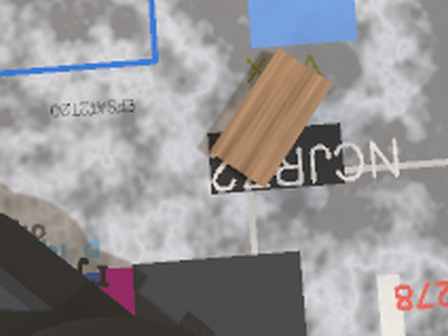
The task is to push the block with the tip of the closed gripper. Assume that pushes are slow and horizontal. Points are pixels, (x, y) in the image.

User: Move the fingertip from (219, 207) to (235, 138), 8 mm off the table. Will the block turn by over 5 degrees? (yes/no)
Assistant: yes
